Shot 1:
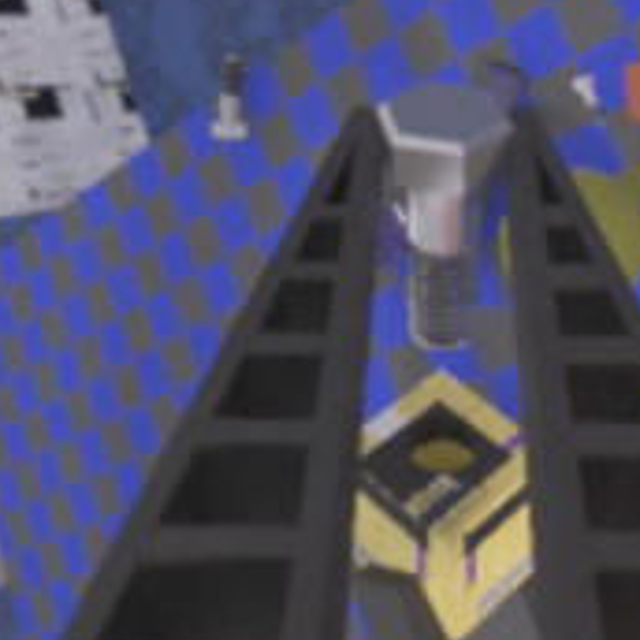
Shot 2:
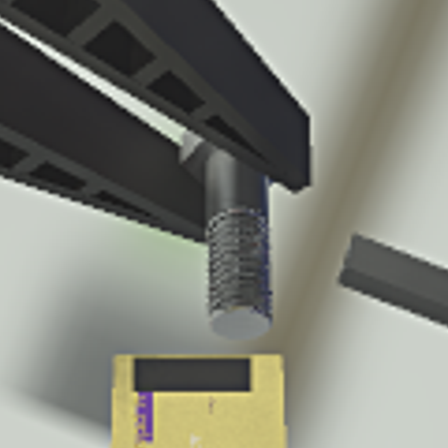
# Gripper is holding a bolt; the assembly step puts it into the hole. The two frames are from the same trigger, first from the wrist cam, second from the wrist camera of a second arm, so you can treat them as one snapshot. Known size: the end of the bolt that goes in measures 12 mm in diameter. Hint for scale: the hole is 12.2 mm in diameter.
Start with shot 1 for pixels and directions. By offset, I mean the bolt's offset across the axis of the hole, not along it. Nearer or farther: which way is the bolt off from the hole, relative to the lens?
Farther

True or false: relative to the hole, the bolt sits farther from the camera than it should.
True

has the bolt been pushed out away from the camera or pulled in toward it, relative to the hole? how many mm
pushed out away from the camera, 10 mm
